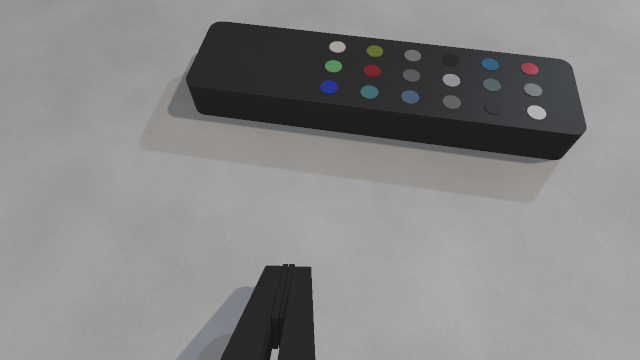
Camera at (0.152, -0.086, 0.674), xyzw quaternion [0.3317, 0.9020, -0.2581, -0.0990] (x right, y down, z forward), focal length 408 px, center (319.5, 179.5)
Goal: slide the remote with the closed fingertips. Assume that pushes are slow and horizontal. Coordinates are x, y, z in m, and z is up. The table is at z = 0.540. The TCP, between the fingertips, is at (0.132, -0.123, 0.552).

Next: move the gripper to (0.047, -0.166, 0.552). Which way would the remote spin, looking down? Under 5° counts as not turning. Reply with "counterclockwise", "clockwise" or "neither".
neither

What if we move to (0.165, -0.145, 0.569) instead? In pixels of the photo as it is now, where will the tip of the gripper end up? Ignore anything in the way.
(137, 273)
